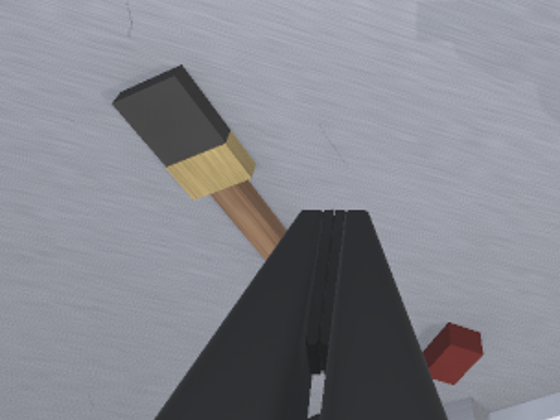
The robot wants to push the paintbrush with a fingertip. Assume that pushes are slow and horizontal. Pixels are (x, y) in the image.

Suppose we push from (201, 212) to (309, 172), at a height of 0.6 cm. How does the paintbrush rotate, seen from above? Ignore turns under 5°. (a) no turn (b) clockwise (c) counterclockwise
c
